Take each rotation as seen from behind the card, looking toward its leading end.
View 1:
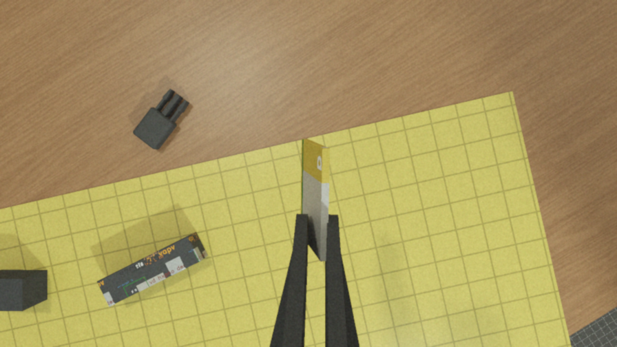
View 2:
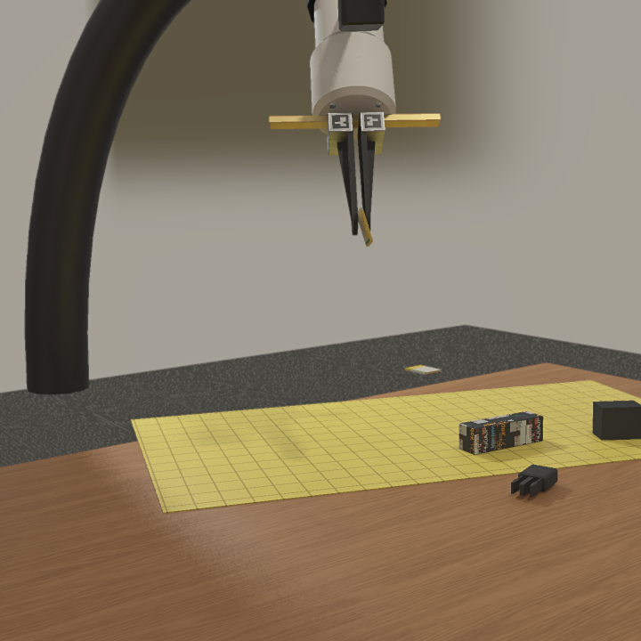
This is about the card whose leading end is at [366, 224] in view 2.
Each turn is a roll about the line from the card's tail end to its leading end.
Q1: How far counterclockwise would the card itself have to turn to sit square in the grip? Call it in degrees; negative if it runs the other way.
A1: 16

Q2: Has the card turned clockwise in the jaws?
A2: yes
